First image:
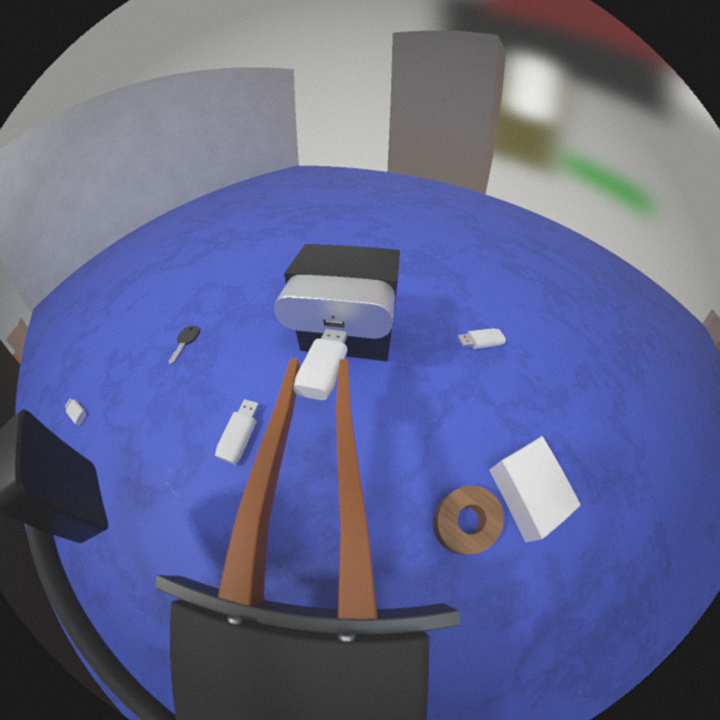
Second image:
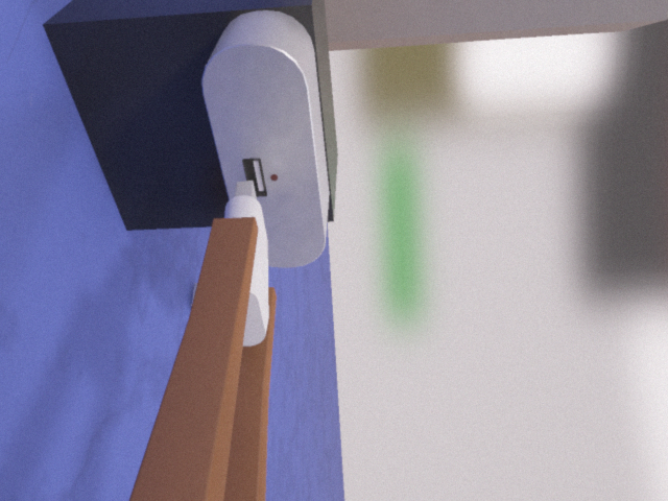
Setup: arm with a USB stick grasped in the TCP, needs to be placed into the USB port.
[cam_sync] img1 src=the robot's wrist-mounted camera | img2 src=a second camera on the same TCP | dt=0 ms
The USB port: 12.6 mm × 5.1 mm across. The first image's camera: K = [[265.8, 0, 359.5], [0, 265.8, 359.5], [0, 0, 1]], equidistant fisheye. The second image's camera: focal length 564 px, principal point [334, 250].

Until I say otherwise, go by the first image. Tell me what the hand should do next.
Swing the USB stick's tail end 4.5° right and 7.0° away from the camera, pivoting on its tip. Move the USB stick 3.0 mm left and 0.6 mm toward the camera. Then guide it straight in.
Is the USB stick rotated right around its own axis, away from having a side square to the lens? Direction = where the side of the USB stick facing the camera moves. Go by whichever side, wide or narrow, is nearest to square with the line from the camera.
no
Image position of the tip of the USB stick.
[336, 333]
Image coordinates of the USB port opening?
[333, 323]
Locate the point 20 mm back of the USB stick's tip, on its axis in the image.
[326, 355]
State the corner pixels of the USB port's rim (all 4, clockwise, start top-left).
[322, 319], [344, 321], [344, 328], [323, 325]
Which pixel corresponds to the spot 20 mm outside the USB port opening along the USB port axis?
[325, 348]
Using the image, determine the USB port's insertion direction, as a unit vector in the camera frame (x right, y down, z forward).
[0.15, -0.75, 0.64]
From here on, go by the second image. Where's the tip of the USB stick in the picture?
[248, 199]
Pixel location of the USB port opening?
[255, 178]
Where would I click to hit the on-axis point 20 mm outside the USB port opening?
[243, 222]
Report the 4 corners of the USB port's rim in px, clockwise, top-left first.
[241, 158], [260, 157], [267, 196], [250, 197]
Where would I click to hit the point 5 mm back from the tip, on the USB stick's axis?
[247, 210]
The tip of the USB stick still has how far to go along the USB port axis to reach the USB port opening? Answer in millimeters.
6.3 mm
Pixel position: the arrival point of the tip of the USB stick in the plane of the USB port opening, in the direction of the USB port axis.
[251, 186]
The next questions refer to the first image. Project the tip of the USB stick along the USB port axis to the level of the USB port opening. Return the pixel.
[338, 326]
